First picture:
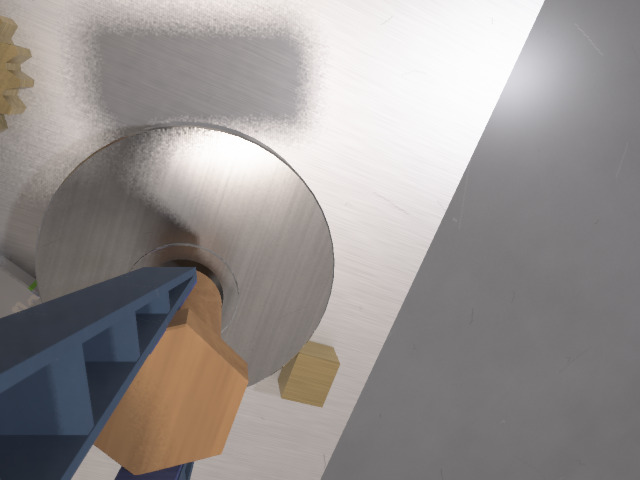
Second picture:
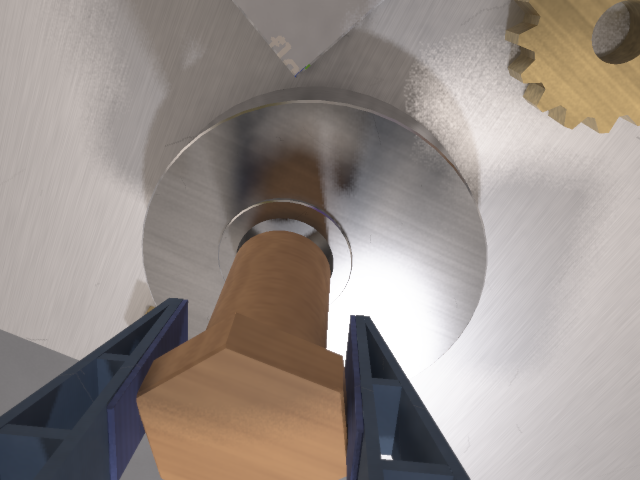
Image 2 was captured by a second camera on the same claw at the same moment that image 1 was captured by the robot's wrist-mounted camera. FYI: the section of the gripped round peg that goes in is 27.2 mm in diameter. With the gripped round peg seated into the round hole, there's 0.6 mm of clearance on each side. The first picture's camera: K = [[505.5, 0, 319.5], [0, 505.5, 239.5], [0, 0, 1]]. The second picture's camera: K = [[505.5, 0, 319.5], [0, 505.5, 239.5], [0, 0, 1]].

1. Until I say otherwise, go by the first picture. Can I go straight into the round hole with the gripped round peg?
Yes. It's lined up and straight, so push it straight in.
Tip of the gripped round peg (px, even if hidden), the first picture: (181, 303)
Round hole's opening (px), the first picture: (182, 297)
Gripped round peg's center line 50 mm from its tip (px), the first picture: (163, 383)
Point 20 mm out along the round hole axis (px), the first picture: (176, 322)
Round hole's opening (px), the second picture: (284, 262)
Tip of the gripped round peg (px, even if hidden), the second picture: (282, 270)
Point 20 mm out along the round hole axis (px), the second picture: (275, 302)
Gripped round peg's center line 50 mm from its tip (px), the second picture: (252, 403)
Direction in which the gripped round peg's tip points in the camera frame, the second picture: [0.05, -0.46, 0.89]
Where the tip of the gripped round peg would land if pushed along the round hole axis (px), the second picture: (284, 262)
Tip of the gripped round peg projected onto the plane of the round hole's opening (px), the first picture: (182, 298)
